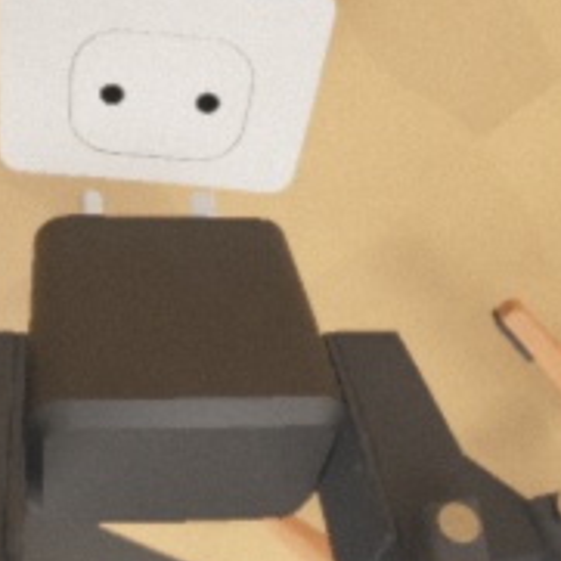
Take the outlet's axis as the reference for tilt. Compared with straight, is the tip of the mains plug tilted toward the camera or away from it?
The tip is tilted 4° away from the camera.
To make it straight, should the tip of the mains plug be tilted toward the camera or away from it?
The tip should be tilted 4° toward the camera.
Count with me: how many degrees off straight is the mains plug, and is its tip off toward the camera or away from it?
4 degrees, away from the camera.
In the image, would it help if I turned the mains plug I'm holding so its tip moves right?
Yes
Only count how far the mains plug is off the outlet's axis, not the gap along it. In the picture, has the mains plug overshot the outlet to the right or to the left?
It has overshot to the left.
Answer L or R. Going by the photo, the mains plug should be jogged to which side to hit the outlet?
R
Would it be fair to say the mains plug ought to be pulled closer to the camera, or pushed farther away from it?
pulled
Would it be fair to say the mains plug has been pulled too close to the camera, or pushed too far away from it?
pushed
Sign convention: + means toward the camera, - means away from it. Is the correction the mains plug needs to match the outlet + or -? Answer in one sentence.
The correction is +.
